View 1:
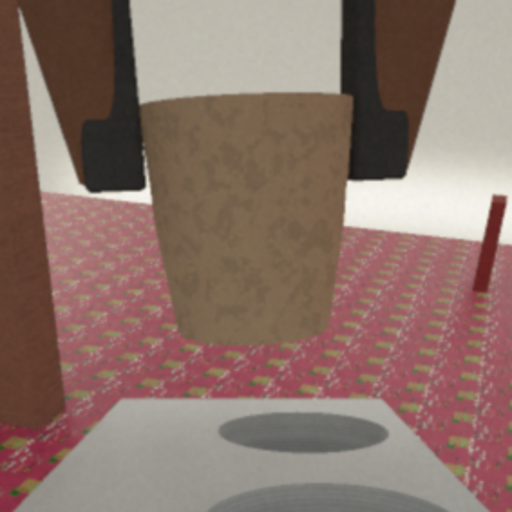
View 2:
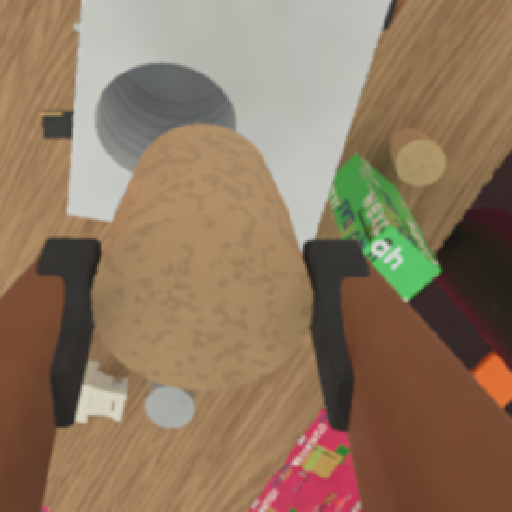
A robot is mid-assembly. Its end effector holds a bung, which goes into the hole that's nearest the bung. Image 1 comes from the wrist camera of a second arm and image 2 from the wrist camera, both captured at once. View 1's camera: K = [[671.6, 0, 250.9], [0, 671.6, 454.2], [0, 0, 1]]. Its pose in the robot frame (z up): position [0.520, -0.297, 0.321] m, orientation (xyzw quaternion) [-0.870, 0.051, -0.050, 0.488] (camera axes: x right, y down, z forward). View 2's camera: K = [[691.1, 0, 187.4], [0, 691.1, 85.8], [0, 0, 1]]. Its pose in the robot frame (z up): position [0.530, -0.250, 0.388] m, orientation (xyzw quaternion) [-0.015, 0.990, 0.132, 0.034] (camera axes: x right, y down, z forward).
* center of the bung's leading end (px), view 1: (253, 326)
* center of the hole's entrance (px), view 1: (302, 430)
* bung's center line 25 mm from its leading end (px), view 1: (246, 132)
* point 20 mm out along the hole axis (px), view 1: (305, 293)
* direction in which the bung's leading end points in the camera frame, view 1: [0.04, 0.91, 0.40]
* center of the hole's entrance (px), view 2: (165, 125)
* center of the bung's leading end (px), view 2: (201, 184)
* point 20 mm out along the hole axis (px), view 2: (151, 198)
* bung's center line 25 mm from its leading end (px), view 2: (201, 288)
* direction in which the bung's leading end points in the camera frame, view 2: [0.02, -0.39, 0.92]
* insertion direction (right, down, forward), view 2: [0.08, -0.51, 0.86]
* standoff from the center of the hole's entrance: 15.4 mm
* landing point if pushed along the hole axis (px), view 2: (206, 129)
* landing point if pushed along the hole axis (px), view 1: (253, 431)
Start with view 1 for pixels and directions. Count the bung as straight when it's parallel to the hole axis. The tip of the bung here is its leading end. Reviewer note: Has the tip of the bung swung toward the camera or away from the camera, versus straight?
The tip has swung 8° away from the camera.
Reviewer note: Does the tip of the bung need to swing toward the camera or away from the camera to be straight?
The tip needs to swing 8° toward the camera.
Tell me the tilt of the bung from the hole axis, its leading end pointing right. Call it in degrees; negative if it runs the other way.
2
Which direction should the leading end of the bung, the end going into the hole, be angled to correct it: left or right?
left
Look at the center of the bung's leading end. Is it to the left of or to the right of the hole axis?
left
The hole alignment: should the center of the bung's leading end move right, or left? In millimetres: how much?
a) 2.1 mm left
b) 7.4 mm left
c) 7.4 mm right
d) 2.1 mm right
c
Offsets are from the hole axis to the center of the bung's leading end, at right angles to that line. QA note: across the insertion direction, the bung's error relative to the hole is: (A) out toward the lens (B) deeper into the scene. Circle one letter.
A
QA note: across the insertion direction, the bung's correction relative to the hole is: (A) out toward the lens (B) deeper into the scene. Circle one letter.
B
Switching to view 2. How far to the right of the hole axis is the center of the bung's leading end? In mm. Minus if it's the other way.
7.4
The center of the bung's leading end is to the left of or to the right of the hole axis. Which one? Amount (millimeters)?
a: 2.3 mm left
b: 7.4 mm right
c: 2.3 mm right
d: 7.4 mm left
b
